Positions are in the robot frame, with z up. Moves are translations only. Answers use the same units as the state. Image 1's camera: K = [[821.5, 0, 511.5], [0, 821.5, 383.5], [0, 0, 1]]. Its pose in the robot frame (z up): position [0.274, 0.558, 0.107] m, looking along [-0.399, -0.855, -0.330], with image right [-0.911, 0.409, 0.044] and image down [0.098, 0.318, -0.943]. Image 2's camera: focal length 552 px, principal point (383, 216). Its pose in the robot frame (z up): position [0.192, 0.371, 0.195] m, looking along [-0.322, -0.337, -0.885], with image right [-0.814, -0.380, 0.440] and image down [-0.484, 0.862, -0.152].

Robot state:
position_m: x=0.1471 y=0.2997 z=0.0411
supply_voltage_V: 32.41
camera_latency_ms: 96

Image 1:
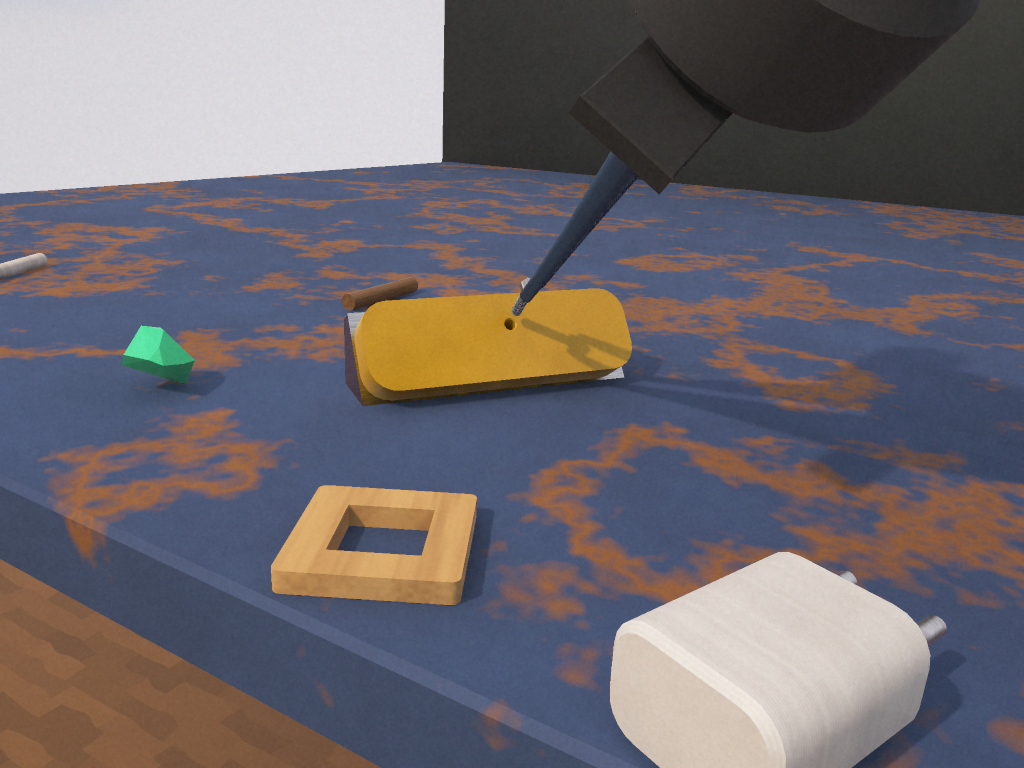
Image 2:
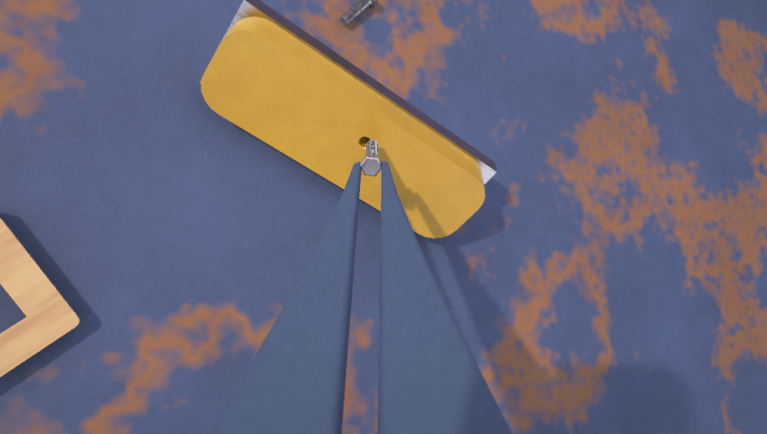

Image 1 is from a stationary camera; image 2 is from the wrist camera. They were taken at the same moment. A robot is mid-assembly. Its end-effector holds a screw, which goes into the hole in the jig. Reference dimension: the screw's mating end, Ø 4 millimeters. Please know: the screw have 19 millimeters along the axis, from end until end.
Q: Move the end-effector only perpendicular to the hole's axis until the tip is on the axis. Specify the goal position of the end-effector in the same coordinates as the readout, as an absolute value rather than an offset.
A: x=0.1484 y=0.3016 z=0.0384
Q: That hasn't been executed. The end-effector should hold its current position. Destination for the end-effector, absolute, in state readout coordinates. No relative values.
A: x=0.1471 y=0.2997 z=0.0411
